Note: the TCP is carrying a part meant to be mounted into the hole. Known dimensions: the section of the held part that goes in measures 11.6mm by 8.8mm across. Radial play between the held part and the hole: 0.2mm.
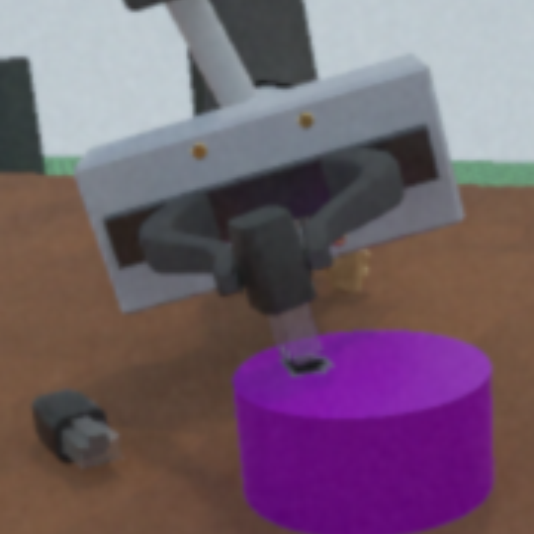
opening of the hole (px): (303, 365)
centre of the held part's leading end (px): (299, 356)
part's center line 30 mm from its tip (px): (266, 246)
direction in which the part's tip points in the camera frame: [0.28, 0.90, 0.34]
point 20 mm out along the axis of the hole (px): (297, 289)
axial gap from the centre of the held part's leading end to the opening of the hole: 2.0 mm
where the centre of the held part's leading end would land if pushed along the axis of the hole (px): (300, 363)
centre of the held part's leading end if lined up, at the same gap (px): (302, 357)

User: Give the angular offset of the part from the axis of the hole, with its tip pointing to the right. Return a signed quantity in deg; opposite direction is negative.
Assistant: 11

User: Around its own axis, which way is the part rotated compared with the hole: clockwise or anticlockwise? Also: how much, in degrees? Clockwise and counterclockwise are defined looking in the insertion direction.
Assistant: Can't tell exactly from this view: probably between 10° clockwise and 21° anticlockwise. I'd look again from closer, or from another side.

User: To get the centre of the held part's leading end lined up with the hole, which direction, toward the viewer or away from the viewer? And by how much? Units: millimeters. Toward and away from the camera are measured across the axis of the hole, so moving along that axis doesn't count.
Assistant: Hard to tell from this view: probably between 9.0 mm toward and 1.0 mm away. I'd look again from closer, or from another side.
